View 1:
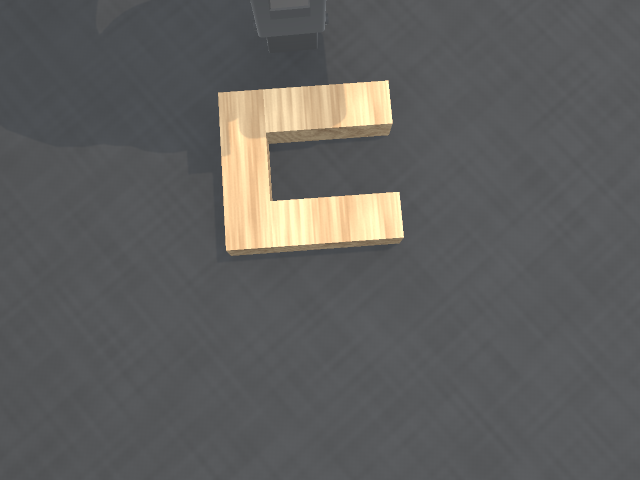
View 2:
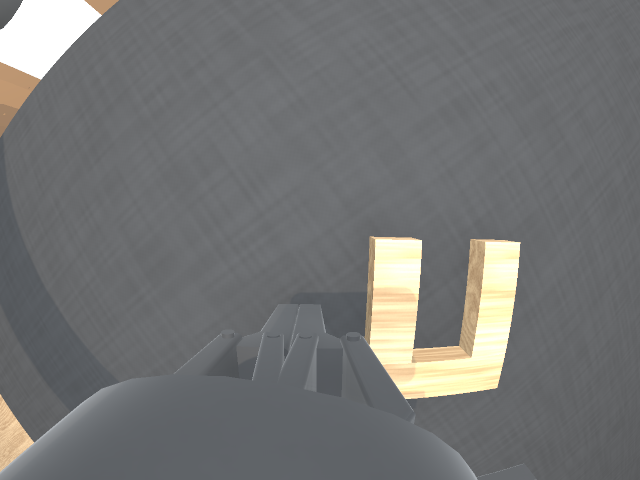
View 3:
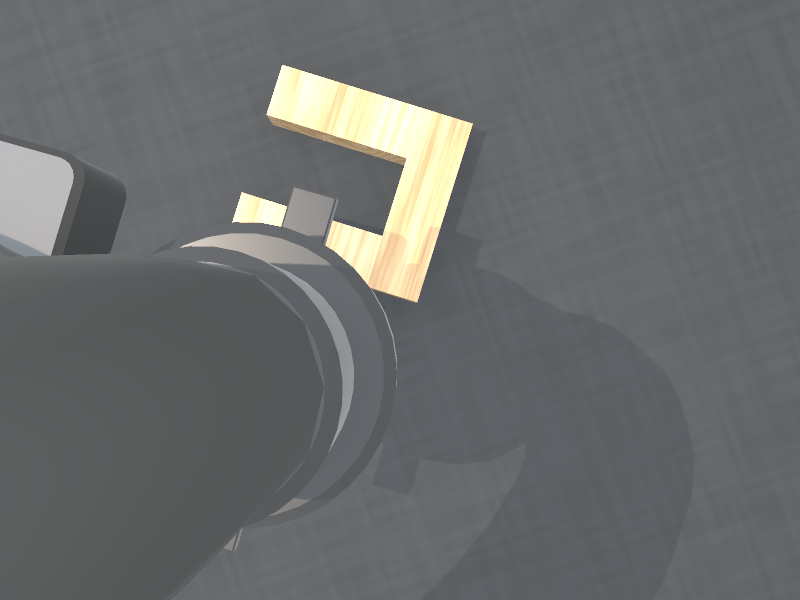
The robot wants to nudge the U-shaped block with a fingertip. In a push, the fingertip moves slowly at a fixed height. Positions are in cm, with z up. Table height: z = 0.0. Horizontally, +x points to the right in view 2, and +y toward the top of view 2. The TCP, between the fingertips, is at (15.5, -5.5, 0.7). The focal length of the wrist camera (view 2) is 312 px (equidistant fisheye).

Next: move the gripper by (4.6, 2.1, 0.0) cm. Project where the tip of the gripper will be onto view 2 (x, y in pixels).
(399, 282)

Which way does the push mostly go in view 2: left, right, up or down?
right

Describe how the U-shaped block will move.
It slides, and turns clockwise by about 15° (seen from above).
